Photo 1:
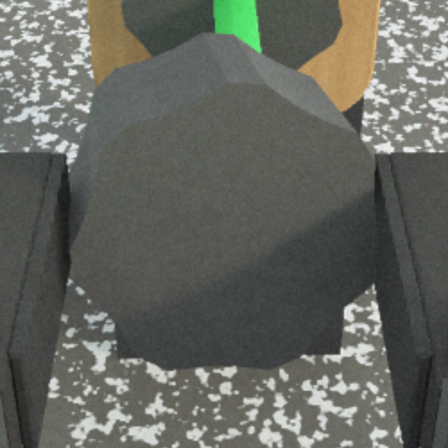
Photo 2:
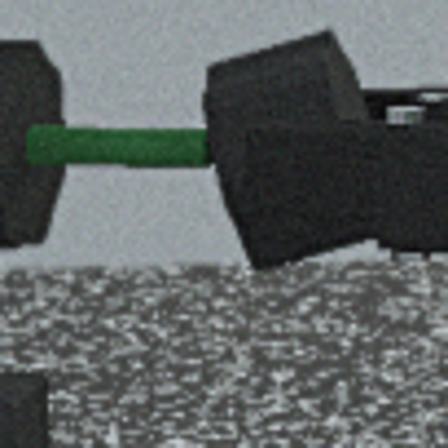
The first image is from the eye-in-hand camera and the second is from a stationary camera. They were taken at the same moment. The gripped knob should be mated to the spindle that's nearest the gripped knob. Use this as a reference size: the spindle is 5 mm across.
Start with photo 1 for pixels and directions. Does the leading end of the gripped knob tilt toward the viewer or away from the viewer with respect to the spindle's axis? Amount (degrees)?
away, 16°
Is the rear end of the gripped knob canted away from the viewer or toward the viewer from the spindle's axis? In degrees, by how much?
toward, 16°
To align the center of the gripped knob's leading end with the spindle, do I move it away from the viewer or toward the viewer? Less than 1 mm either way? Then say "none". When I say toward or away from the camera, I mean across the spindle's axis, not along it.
toward
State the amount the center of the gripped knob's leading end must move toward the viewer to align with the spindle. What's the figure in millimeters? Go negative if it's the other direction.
+2
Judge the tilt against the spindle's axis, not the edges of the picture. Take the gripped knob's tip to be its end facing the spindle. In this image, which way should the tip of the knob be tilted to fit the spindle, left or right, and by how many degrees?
Right, 8 degrees
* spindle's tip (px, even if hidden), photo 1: (243, 119)
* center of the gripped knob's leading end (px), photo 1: (206, 165)
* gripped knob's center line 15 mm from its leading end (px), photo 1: (229, 229)
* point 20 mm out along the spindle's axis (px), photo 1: (254, 252)
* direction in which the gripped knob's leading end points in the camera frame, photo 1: [-0.15, -0.30, 0.94]
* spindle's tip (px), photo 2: (209, 148)
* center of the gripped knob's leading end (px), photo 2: (236, 170)
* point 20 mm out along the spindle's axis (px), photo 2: (359, 151)
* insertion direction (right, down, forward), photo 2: [-0.98, 0.02, 0.20]
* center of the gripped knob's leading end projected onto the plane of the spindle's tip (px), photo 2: (200, 169)
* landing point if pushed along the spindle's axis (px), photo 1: (205, 136)
